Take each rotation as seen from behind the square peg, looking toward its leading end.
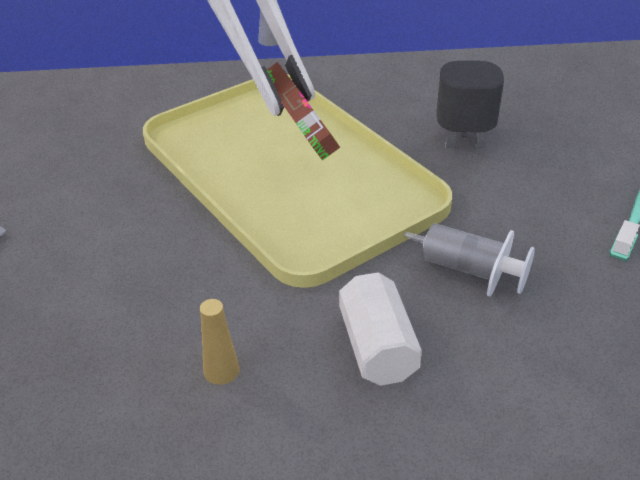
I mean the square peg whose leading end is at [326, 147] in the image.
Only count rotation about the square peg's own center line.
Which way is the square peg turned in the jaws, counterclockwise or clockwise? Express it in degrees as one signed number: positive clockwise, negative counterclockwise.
19
